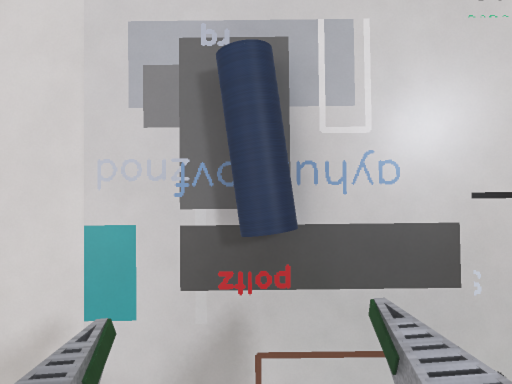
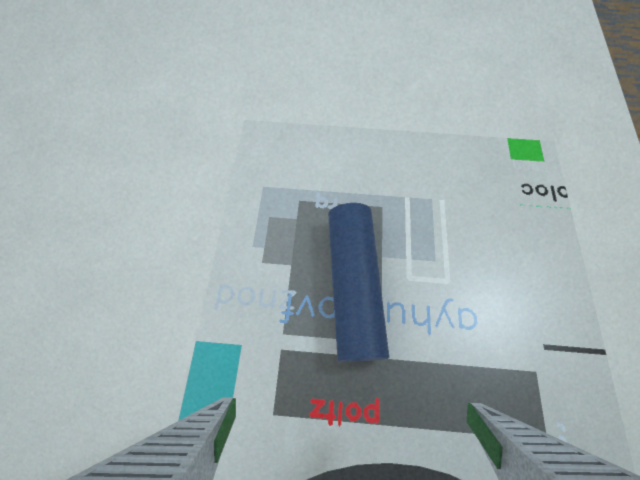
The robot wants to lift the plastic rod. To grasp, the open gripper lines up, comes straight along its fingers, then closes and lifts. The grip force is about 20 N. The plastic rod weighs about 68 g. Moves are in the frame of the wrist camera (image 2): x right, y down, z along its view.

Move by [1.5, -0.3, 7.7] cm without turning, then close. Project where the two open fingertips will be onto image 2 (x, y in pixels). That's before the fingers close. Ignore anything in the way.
[292, 340] and [435, 343]

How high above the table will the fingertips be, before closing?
1.4 cm

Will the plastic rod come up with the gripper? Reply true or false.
true

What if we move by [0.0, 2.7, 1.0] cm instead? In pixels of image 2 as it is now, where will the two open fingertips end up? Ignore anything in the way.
[241, 460] and [456, 465]

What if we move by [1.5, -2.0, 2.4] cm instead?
[283, 336] and [477, 340]
